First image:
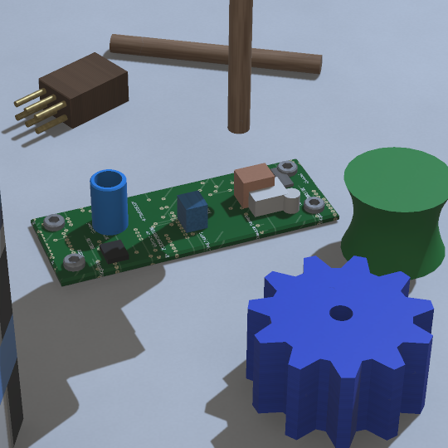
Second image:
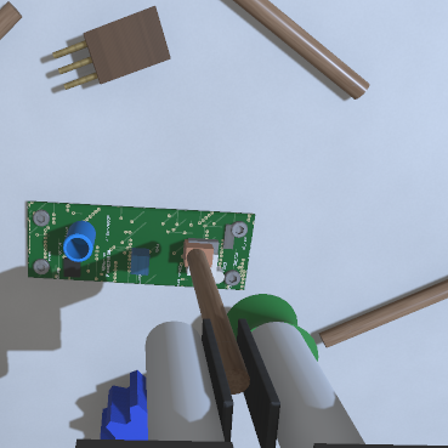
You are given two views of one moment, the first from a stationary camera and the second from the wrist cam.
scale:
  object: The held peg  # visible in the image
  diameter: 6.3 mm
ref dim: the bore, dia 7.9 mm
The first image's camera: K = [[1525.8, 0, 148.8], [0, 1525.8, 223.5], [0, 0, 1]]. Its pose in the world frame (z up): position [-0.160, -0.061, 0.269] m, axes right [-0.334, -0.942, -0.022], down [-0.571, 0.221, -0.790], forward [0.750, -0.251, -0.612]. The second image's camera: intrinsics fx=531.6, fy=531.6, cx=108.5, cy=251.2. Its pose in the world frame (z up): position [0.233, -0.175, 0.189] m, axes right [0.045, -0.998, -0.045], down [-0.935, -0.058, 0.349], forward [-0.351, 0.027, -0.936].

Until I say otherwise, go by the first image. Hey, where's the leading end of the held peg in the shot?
[238, 127]
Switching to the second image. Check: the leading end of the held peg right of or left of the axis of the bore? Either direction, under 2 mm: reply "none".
right
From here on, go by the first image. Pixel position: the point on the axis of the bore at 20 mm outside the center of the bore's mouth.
[105, 119]
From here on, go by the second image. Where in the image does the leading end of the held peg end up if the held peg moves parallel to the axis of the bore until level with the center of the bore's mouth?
[194, 250]
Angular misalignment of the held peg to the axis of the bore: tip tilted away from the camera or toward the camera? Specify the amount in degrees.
0 deg
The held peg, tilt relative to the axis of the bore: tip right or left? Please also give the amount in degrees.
0 deg
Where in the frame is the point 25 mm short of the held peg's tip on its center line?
[205, 289]
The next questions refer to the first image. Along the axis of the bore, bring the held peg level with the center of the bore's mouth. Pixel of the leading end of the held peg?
[238, 146]
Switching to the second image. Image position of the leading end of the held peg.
[196, 257]
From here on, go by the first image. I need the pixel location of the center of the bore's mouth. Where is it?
[108, 179]
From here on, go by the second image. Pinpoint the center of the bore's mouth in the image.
[77, 248]
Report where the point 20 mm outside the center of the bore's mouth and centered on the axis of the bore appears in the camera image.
[71, 270]
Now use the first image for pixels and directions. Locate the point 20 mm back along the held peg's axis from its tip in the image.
[239, 67]
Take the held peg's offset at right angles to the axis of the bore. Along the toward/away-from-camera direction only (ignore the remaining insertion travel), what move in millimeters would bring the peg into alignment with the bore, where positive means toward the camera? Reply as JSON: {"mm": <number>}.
{"mm": 15.0}
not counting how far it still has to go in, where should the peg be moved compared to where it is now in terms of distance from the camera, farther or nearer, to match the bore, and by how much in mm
nearer, 15.0 mm
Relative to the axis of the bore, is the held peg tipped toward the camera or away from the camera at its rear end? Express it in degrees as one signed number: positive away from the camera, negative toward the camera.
0
